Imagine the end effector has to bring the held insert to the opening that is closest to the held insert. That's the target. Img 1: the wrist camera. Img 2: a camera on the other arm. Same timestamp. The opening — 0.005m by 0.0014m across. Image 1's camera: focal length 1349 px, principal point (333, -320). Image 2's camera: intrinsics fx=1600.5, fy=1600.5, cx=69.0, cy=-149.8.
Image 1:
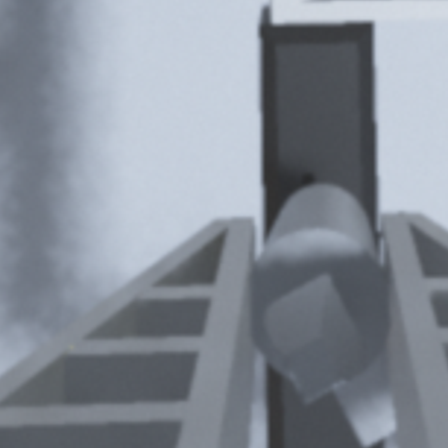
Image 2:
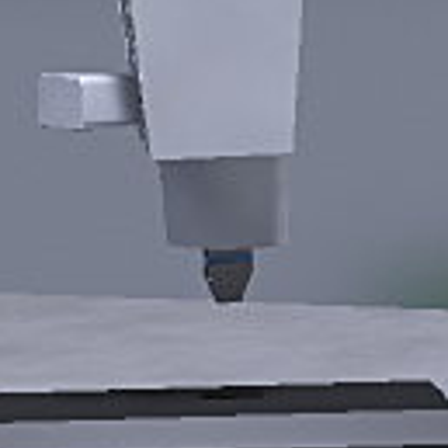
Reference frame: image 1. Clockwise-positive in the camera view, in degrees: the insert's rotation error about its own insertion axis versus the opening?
-27°
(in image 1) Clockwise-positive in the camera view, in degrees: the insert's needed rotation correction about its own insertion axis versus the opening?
27°
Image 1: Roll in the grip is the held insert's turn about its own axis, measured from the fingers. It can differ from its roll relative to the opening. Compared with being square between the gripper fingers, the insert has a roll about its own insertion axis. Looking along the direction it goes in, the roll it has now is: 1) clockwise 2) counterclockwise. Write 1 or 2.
2
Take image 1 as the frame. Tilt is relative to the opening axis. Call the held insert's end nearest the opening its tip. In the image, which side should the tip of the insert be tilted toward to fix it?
Left
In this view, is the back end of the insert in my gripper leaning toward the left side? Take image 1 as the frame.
Yes
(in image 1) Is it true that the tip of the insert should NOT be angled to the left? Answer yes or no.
no
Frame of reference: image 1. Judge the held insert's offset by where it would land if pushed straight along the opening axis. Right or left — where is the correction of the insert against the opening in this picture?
Left
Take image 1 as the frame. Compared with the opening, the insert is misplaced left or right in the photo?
Right
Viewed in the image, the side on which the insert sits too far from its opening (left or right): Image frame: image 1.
Right
